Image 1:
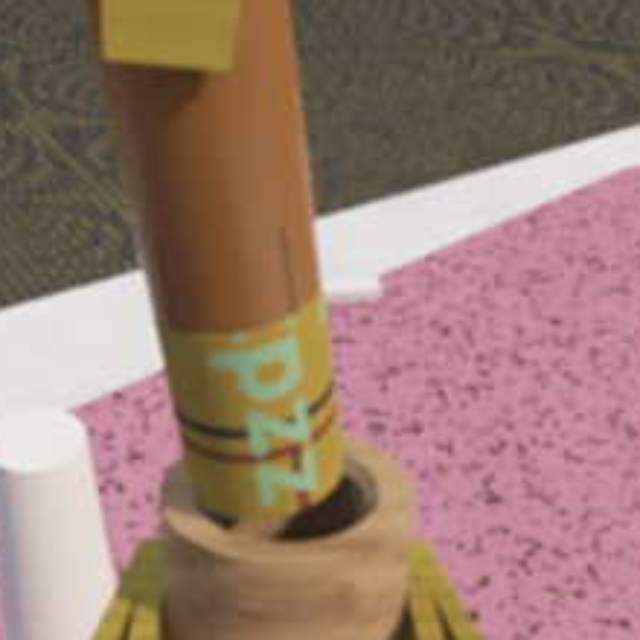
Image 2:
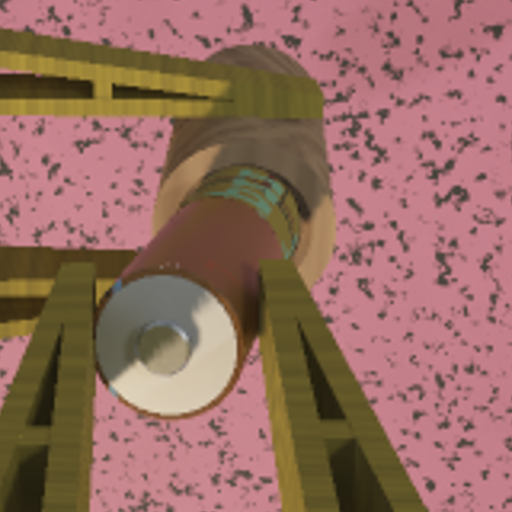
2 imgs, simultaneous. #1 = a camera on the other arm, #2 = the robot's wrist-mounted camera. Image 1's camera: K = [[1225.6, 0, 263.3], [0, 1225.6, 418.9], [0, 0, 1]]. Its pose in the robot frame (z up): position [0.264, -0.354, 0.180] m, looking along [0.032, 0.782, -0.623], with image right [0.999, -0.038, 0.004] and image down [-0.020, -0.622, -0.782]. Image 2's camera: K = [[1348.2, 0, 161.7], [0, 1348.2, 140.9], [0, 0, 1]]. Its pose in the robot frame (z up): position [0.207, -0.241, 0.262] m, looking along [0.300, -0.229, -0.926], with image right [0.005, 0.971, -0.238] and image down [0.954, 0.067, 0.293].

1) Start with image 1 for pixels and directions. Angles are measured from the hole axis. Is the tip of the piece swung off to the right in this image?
Yes.
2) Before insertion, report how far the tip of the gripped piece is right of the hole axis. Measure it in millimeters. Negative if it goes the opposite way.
-2
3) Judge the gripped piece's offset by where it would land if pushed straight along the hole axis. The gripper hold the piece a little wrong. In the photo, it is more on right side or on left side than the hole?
Left side
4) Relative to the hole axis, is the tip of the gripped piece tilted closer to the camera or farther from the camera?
Farther
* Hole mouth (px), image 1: [285, 488]
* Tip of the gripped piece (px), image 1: [266, 470]
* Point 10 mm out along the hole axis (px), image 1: [286, 393]
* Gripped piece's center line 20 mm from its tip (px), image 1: [234, 281]
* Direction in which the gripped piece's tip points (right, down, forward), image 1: [0.13, 0.80, 0.59]
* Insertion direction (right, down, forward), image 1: [0.00, 0.87, 0.49]
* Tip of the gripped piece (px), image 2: [243, 222]
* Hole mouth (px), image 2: [243, 229]
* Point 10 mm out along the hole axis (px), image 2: [241, 259]
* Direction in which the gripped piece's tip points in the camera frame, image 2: [0.20, -0.16, 0.97]
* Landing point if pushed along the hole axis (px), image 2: [243, 216]
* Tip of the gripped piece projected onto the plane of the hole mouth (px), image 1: [266, 489]
